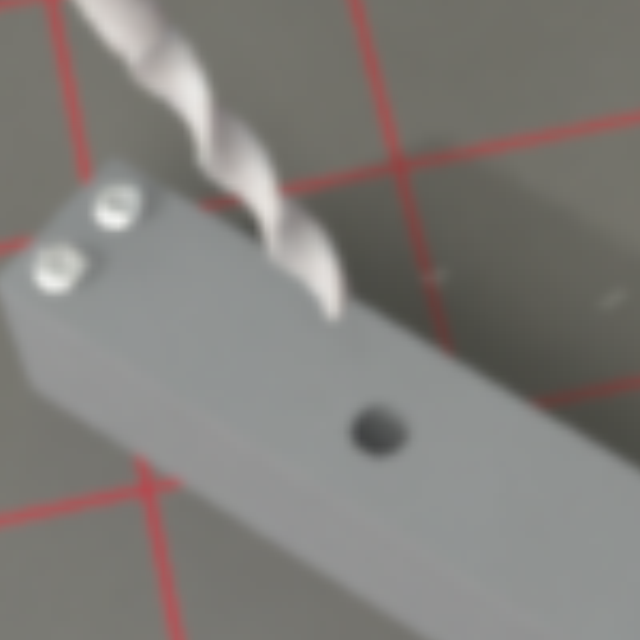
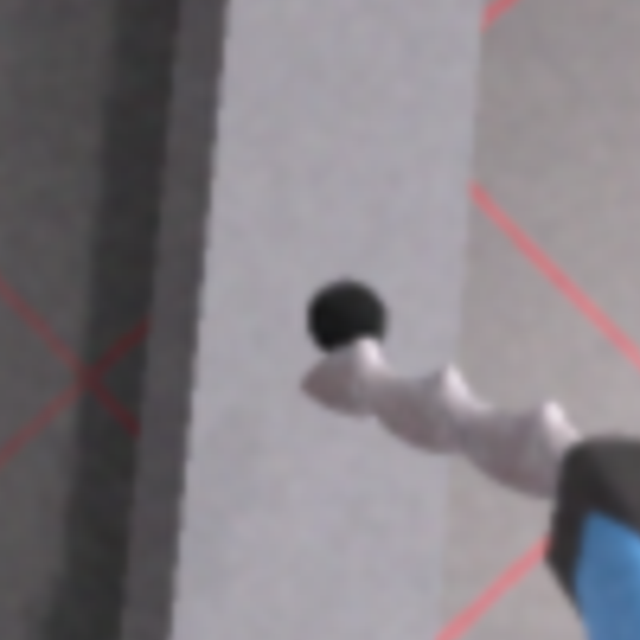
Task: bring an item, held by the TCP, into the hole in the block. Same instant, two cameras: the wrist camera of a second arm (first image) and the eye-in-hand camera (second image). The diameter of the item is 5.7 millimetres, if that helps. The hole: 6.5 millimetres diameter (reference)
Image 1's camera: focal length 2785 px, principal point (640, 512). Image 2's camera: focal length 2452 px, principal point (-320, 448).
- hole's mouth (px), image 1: (380, 430)
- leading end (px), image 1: (337, 298)
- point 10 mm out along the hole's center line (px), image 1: (373, 380)
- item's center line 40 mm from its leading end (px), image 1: (151, 47)
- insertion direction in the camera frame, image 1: [0.00, 0.49, 0.87]
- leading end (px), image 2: (336, 369)
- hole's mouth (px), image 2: (346, 319)
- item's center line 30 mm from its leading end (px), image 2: (518, 441)
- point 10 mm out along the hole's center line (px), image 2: (383, 291)
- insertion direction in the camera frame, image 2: [0.00, 0.16, 0.99]
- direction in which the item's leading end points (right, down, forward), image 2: [-0.10, -0.18, 0.98]
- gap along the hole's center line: 0.0139 m
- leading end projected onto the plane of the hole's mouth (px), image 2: (288, 404)
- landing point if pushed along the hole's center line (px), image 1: (349, 370)
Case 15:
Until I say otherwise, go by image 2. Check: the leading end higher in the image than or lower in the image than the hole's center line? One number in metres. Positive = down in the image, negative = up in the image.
0.0067
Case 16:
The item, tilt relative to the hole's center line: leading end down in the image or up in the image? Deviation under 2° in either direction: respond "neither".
up
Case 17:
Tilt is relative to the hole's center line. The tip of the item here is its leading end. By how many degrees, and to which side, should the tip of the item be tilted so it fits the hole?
6° to the right
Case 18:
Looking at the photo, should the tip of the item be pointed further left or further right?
It should be pointed further right.
